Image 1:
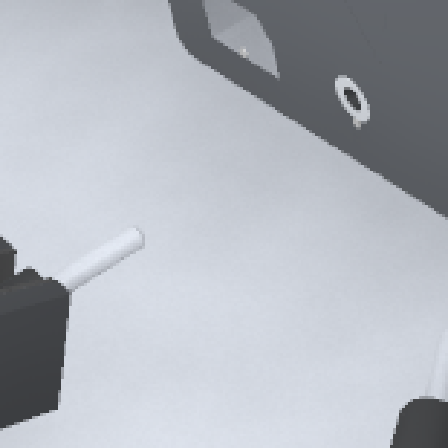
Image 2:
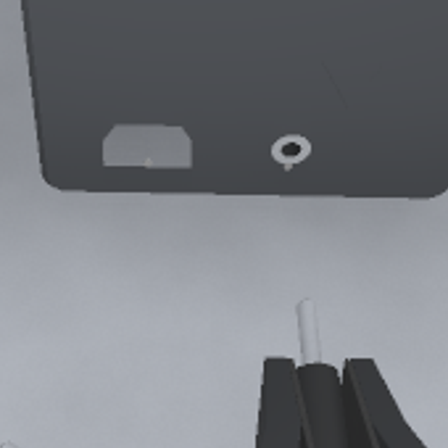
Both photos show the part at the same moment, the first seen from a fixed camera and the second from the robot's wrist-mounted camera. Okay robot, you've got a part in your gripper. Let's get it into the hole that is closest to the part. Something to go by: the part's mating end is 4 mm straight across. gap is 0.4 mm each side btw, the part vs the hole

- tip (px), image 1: (139, 234)
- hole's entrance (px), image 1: (352, 99)
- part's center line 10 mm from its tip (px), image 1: (87, 267)
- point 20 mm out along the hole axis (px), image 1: (259, 157)
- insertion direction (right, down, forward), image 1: [0.69, -0.45, 0.57]
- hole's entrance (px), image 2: (291, 149)
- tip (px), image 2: (305, 303)
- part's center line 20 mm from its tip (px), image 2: (314, 384)
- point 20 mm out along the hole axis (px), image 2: (298, 214)
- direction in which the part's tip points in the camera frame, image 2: [-0.02, -0.85, 0.53]
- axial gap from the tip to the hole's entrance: 44 mm
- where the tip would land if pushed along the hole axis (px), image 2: (289, 152)
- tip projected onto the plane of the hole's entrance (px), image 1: (352, 102)
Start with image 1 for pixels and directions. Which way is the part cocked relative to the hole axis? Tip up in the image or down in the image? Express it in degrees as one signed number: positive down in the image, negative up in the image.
0
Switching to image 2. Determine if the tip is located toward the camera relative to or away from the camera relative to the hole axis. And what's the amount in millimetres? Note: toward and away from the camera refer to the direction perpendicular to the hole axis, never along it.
1 mm away
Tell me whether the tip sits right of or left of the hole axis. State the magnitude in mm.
1 mm left
